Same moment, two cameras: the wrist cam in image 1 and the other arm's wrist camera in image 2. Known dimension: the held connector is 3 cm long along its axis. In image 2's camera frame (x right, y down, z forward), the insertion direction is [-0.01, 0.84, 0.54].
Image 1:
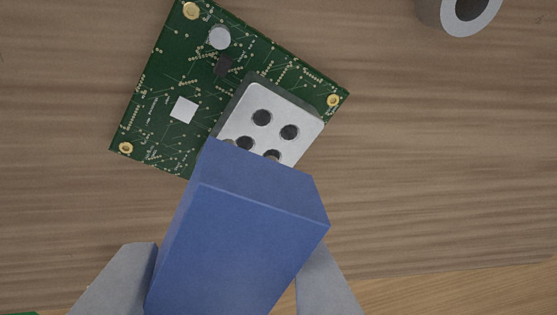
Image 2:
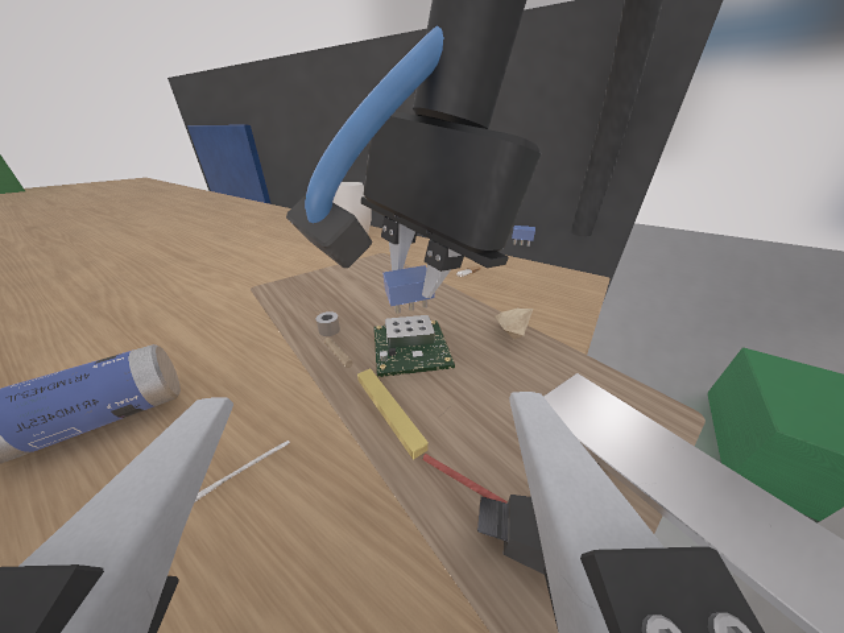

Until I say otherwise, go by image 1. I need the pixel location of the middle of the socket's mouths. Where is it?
(258, 151)

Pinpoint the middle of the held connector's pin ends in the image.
(231, 190)

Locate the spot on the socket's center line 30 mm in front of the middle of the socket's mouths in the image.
(268, 205)

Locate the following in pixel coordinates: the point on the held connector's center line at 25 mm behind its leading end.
(228, 259)

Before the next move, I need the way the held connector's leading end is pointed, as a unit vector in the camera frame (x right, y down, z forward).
[-0.11, -0.48, 0.87]

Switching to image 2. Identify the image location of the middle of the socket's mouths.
(409, 325)

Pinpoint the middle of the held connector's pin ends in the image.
(410, 305)

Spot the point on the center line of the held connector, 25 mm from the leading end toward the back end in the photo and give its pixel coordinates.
(408, 280)

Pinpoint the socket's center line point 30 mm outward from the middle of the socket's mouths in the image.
(408, 298)

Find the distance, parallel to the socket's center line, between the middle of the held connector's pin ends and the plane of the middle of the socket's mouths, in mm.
30.2 mm

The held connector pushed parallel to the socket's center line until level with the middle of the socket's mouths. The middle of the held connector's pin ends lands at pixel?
(410, 333)

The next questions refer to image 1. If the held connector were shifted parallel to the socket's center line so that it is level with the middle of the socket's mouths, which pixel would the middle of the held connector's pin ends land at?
(229, 136)

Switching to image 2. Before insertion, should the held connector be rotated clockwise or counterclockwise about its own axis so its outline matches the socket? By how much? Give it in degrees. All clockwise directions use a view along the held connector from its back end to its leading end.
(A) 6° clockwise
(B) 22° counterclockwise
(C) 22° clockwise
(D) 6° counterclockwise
A

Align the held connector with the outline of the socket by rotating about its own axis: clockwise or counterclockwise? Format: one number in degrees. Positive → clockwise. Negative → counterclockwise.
6

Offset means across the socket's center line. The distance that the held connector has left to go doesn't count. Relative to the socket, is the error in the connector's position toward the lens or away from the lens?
Toward the lens

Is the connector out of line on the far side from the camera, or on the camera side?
On the camera side, 12.6 mm.

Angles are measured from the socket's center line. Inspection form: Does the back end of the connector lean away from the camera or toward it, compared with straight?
The back end leans 5° toward the camera.

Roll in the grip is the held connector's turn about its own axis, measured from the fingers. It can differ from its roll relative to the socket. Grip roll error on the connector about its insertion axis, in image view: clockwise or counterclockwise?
clockwise

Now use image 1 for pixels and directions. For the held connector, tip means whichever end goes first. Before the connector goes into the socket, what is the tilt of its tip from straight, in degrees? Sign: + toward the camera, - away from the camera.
-5°

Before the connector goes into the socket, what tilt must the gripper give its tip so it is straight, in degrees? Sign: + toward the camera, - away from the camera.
+5°
